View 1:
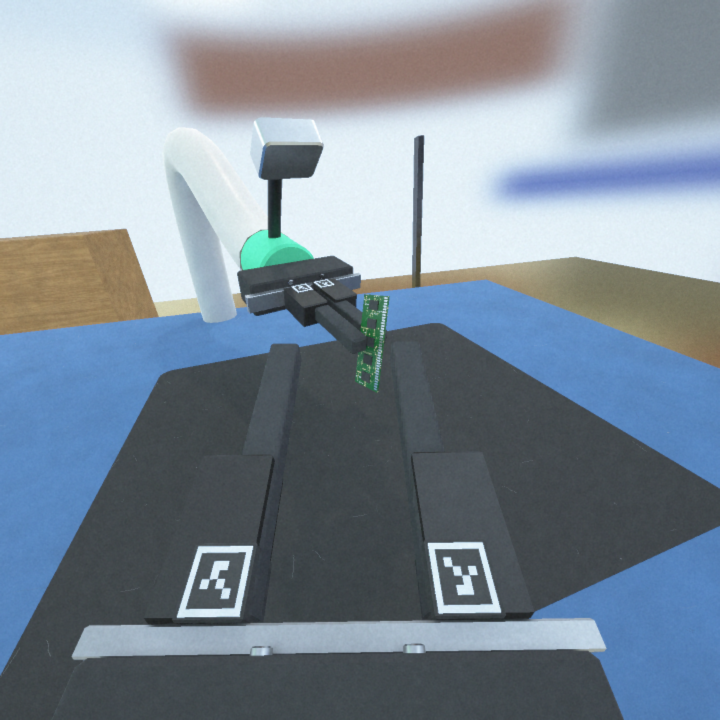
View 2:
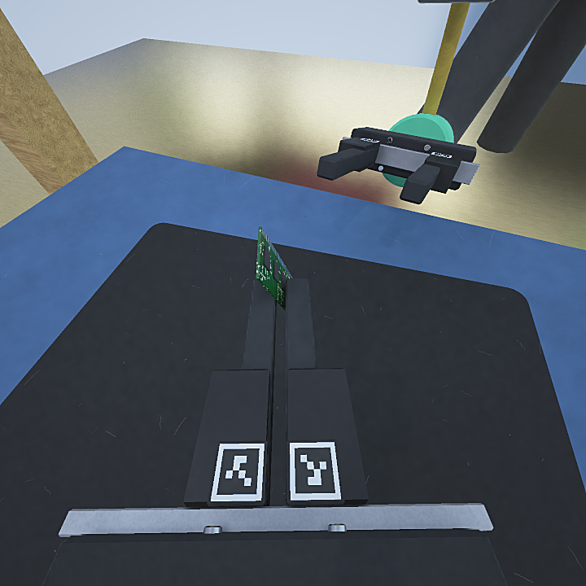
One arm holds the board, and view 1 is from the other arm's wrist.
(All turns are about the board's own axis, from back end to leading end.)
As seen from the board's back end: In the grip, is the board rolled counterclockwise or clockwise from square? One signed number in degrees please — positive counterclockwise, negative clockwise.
17
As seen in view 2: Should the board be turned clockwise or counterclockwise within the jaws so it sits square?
Clockwise
